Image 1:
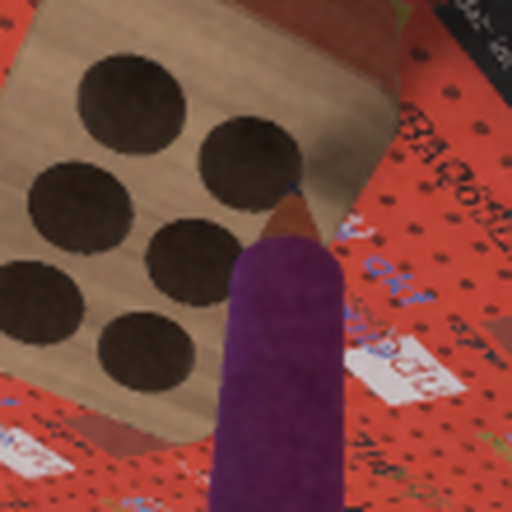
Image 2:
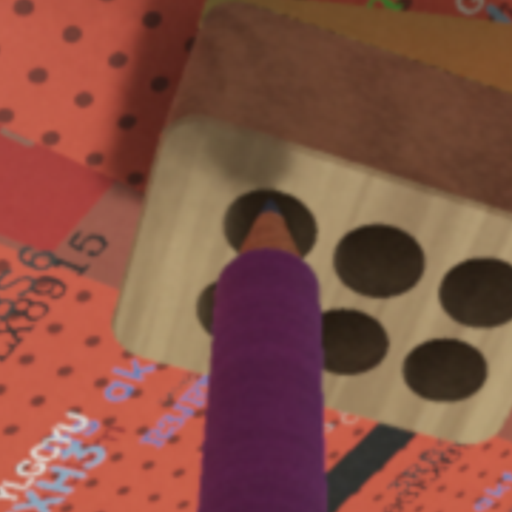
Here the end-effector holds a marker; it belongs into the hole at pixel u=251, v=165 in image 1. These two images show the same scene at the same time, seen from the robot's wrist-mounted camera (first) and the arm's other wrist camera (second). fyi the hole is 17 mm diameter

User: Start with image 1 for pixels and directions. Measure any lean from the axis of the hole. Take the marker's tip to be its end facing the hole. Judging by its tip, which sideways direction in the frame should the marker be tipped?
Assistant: Right
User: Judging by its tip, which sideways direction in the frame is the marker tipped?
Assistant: Left
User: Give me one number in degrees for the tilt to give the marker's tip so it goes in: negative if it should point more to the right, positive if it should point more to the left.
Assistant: -2°
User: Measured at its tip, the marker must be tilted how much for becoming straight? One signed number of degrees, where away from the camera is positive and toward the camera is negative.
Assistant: +6°
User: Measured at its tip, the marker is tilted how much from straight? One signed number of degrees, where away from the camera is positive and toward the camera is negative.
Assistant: -6°
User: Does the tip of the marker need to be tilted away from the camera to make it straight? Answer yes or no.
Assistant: yes
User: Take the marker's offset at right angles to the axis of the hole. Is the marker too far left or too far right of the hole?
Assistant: right
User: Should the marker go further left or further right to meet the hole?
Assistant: left
